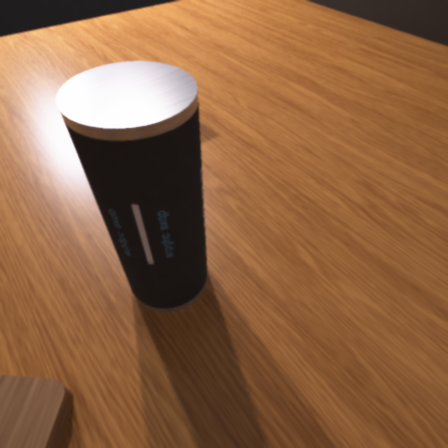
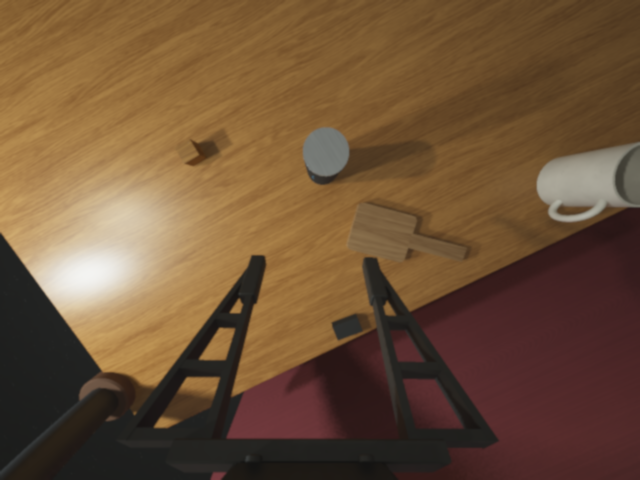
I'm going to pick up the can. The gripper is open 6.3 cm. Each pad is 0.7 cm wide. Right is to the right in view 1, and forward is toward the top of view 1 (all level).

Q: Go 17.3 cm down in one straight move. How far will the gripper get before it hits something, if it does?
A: All the way
